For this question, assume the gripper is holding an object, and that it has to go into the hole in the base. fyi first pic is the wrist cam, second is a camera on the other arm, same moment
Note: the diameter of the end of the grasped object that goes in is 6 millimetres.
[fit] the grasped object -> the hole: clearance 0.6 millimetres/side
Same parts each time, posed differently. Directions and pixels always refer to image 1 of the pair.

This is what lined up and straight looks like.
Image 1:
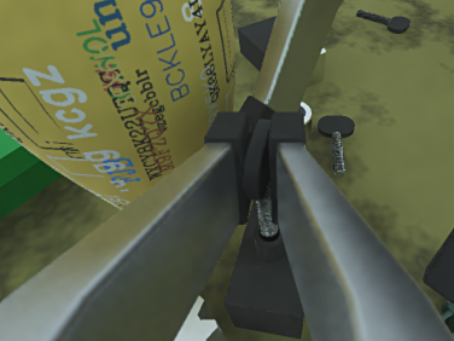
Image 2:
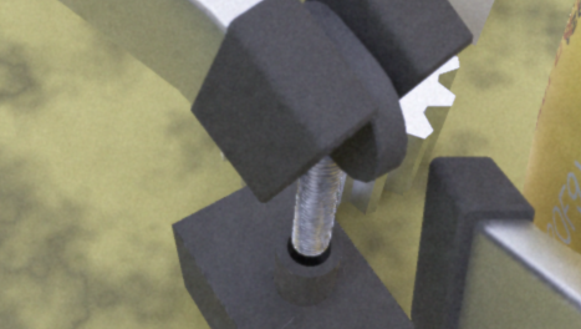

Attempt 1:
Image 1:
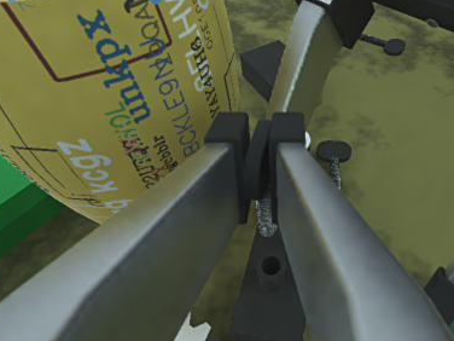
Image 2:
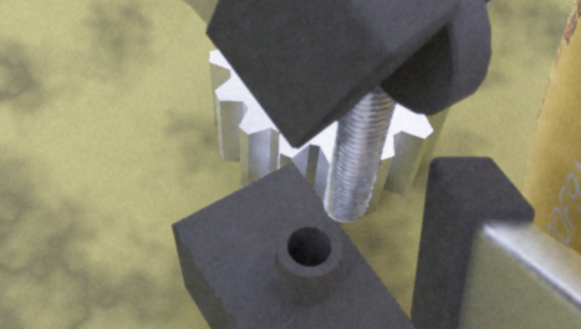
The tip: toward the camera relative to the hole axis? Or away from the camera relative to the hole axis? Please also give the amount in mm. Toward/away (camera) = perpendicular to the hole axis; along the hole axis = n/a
Away, 4.6 mm
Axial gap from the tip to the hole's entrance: 19.0 mm

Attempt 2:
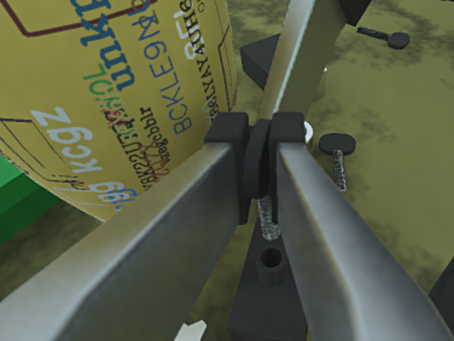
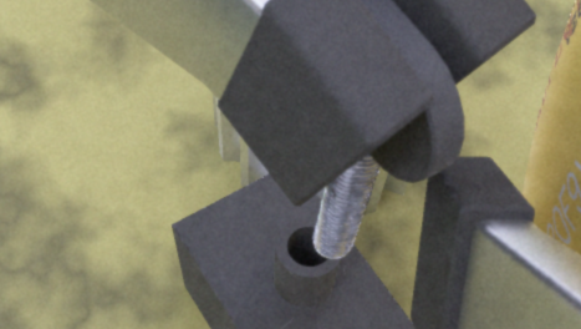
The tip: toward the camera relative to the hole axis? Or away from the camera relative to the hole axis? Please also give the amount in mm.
Away, 4.4 mm
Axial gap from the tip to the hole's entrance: 8.8 mm
